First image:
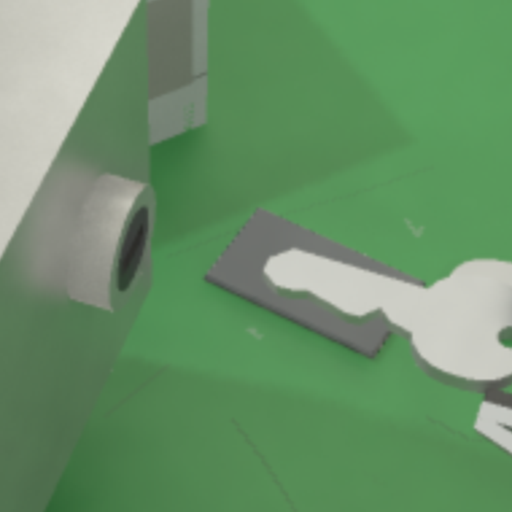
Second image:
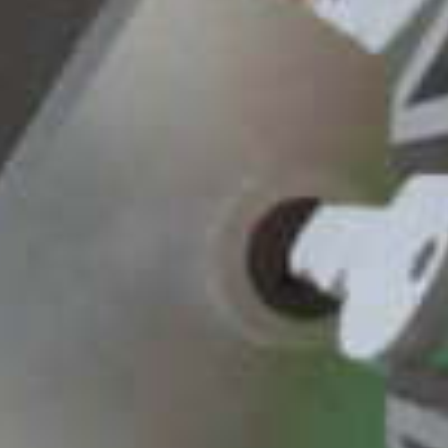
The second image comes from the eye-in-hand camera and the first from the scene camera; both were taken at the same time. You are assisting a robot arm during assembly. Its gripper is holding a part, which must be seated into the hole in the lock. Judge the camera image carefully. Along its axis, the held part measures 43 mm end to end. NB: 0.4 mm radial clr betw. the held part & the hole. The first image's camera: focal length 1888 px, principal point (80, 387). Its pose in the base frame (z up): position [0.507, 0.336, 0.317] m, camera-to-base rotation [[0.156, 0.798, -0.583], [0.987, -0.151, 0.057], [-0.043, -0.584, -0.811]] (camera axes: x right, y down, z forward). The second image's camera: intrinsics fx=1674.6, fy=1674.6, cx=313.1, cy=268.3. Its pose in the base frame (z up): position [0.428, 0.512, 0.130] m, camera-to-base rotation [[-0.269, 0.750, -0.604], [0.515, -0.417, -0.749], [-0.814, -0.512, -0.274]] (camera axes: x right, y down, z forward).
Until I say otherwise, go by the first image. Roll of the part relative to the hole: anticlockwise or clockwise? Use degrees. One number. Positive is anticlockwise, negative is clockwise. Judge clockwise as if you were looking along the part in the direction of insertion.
5
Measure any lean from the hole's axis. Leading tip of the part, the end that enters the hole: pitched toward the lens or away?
Away
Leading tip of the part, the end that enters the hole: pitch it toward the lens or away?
Toward the lens
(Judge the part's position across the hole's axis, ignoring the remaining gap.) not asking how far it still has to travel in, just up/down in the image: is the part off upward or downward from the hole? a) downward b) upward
b
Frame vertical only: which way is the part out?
Toward the top
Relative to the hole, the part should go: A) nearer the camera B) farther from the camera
B
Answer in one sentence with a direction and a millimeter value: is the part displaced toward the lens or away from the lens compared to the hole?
It is displaced 7.0 mm toward the lens.
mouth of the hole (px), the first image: (132, 248)
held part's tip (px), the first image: (266, 269)
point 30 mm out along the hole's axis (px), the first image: (306, 297)
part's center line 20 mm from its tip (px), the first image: (386, 306)
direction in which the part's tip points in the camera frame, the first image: [-0.91, -0.30, 0.28]
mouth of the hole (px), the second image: (305, 259)
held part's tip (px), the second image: (307, 247)
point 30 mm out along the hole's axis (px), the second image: (395, 264)
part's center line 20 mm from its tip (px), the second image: (367, 257)
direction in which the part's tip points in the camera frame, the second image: [-0.28, -0.06, 0.96]
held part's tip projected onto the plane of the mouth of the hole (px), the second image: (246, 245)
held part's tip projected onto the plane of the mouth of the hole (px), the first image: (126, 231)
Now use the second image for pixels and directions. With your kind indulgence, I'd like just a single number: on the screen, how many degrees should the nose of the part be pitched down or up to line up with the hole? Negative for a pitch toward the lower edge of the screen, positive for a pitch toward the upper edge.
-2°
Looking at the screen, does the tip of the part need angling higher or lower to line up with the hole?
Lower
